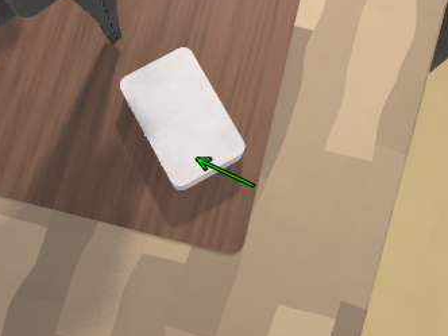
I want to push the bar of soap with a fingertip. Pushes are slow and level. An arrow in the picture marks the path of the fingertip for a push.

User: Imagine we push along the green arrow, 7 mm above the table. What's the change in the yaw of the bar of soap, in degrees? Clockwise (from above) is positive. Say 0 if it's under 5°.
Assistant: 9
